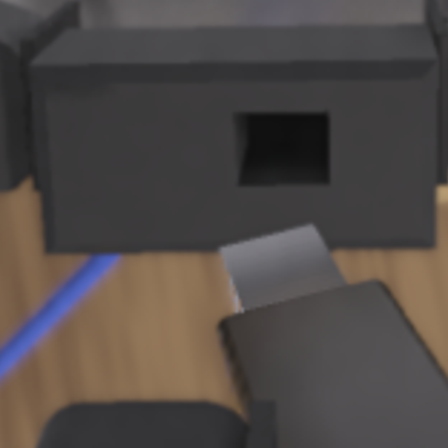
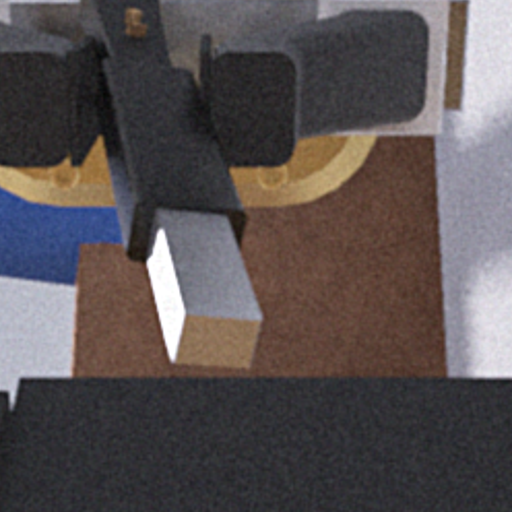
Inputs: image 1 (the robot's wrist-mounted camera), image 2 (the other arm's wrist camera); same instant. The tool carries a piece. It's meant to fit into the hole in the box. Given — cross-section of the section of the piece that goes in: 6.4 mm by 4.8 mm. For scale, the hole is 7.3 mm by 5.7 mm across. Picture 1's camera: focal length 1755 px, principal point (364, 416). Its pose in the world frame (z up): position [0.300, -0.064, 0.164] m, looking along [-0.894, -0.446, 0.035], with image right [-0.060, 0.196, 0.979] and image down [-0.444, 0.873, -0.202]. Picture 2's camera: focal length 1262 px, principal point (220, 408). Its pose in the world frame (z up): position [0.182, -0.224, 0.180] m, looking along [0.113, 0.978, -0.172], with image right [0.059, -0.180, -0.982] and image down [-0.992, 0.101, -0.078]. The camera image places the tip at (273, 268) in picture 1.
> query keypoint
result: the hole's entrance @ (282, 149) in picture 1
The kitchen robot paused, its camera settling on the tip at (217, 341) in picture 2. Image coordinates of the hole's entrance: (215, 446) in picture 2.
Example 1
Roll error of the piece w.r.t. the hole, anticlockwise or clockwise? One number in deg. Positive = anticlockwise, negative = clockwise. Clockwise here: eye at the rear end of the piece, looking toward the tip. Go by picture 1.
11.2
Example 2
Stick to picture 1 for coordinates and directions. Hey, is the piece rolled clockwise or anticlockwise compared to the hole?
anticlockwise
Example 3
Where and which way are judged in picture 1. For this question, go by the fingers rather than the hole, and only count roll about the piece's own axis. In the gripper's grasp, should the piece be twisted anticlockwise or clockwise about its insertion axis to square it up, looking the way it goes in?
Clockwise
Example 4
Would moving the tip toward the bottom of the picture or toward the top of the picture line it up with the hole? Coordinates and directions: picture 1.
up
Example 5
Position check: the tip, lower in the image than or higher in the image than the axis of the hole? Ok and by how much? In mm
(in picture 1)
lower, 4 mm
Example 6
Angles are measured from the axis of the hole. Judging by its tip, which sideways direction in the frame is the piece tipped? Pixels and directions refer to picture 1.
Left
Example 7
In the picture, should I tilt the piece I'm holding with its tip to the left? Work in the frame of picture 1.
No
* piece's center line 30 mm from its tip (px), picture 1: (346, 421)
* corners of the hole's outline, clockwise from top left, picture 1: (232, 112), (329, 111), (330, 185), (235, 186)
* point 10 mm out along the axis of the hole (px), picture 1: (277, 177)
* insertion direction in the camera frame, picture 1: [-0.01, -0.35, 0.94]
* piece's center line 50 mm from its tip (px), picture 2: (145, 93)
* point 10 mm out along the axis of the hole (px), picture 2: (215, 359)
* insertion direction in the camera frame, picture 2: [0.00, 0.60, -0.80]
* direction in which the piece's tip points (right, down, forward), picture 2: [0.16, 0.59, -0.79]
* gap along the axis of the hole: 19 mm
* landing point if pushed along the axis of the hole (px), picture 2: (216, 496)
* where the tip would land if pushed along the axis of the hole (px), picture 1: (282, 204)
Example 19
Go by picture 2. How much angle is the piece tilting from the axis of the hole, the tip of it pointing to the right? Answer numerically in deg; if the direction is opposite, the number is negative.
9.3
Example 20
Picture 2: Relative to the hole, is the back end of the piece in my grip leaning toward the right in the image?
No
